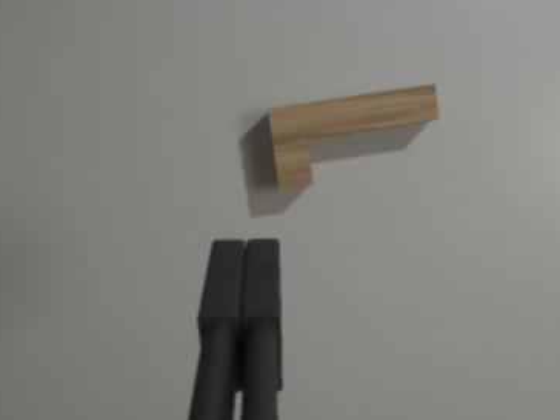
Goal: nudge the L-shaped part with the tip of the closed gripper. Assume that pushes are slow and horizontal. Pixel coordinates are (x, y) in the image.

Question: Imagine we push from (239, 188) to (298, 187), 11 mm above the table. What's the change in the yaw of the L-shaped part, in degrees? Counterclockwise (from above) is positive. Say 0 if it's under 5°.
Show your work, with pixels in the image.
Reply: In the image, it goes mostly right.
The center of mass is at (338, 125).
The push's line passes below the center of mass.
Pushing right, below the center of mass, turns it counterclockwise.
Answer: 14
